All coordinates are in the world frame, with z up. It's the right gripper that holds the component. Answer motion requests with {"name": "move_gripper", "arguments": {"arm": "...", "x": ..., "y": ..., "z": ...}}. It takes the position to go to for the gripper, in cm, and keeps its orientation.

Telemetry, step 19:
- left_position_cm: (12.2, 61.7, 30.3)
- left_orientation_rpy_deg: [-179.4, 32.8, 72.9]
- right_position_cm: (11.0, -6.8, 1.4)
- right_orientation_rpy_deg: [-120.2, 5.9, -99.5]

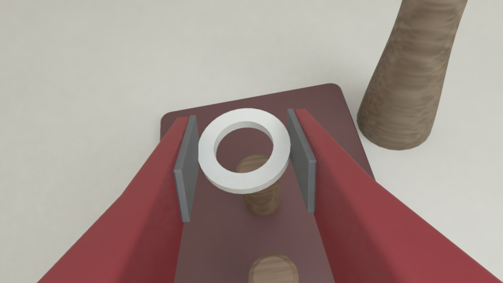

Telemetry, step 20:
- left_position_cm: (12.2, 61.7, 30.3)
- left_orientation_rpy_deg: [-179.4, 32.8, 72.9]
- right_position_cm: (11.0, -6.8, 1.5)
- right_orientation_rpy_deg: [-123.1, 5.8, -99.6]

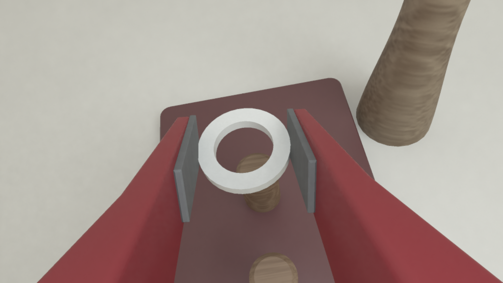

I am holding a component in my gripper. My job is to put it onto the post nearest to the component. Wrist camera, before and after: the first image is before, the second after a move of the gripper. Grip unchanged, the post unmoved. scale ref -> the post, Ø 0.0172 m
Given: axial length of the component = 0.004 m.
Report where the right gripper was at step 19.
(11.0, -6.8, 1.4)
